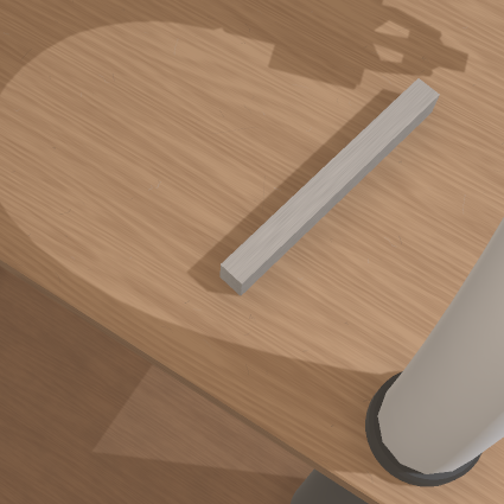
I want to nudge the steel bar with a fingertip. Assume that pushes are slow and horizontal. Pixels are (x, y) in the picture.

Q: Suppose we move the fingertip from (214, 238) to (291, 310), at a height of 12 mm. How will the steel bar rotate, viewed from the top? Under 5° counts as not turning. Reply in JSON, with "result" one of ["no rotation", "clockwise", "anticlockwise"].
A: {"result": "anticlockwise"}
